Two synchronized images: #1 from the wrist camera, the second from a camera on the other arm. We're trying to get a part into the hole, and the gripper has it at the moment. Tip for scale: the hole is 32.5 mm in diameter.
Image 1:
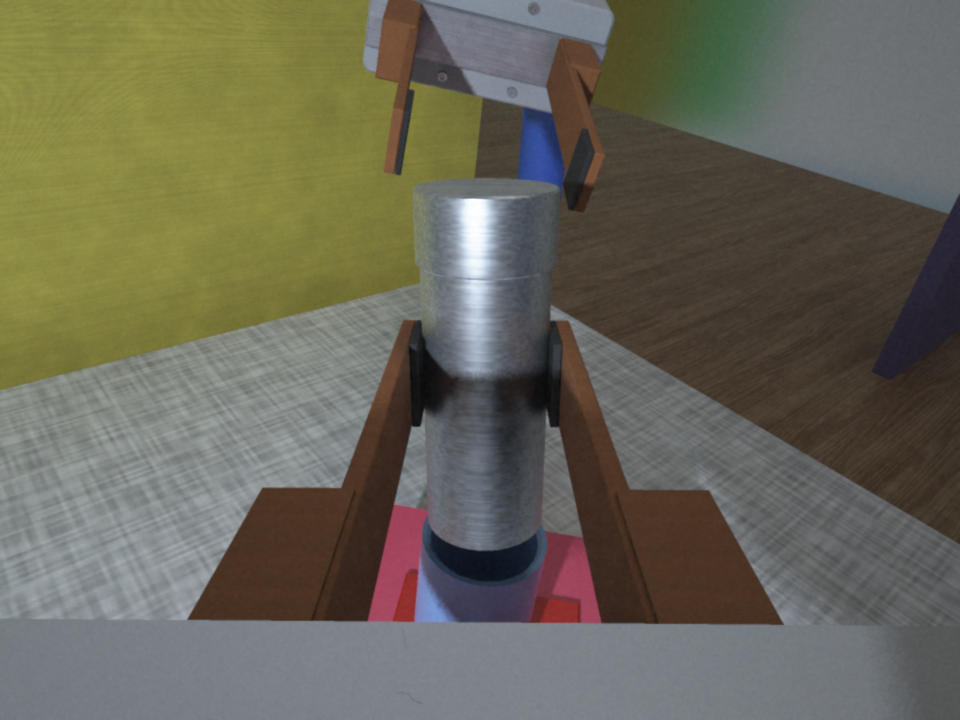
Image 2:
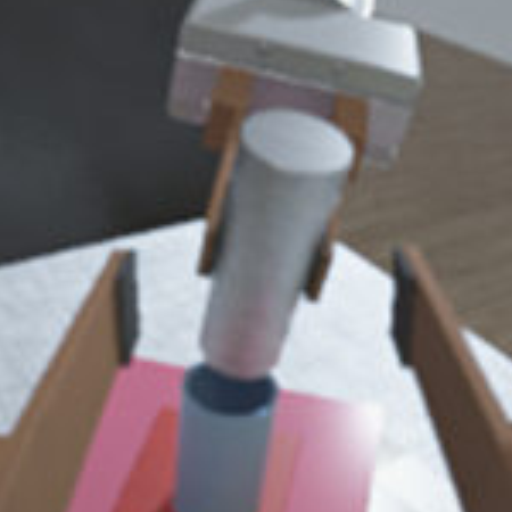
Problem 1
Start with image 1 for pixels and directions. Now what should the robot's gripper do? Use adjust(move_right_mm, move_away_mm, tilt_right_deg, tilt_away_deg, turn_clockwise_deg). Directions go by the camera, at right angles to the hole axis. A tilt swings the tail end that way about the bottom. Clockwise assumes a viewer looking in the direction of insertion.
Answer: adjust(0.9, 6.5, 7, -10, 0)
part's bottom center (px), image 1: [484, 514]
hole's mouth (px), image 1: [484, 535]
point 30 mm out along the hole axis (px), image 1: [496, 459]
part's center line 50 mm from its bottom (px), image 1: [485, 348]
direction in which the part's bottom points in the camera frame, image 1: [0.00, 0.93, 0.37]
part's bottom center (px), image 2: [240, 345]
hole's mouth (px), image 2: [230, 386]
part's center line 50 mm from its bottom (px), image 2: [268, 242]
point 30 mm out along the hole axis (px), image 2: [238, 319]
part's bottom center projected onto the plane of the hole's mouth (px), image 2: [236, 376]
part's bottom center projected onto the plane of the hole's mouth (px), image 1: [479, 551]
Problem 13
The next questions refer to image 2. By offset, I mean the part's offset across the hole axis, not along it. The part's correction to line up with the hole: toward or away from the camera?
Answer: Toward
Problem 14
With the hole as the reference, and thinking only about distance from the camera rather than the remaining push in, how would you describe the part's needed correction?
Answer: Closer to the camera
